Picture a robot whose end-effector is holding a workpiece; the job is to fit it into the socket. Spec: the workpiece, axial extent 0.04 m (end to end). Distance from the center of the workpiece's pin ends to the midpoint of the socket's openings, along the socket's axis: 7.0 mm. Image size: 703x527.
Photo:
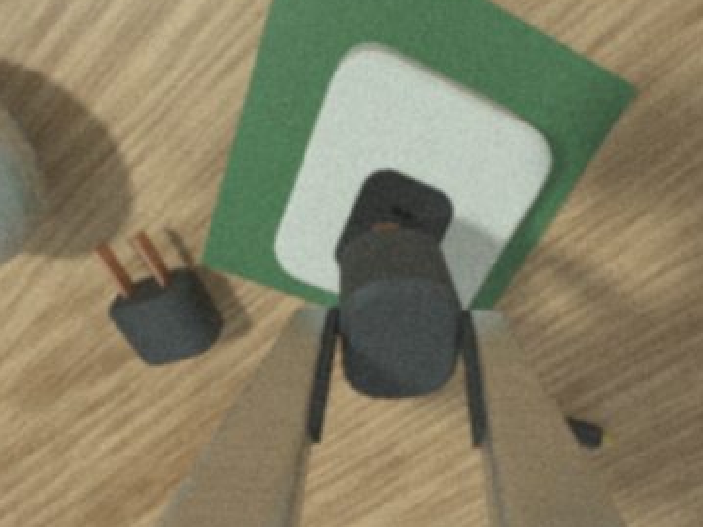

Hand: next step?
Swing the workpiece's tail end 2 degrees to the left, pivoting on its leading end. Roll it 24 degrees clockwise, as seen from its tail end. Move the workpiece 2.1 mm to the right and 0.6 mm nearer to the camera. Then guide it straight in.

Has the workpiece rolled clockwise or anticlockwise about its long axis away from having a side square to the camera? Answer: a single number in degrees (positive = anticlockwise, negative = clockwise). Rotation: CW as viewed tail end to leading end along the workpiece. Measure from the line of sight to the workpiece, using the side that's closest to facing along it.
-8

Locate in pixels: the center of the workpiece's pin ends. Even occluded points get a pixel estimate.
[386, 249]

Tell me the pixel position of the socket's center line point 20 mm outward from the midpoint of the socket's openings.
[397, 271]

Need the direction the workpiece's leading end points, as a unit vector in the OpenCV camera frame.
[-0.09, -0.56, 0.82]

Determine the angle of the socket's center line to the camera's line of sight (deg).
24 degrees

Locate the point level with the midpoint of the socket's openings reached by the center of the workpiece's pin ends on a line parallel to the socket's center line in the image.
[385, 237]
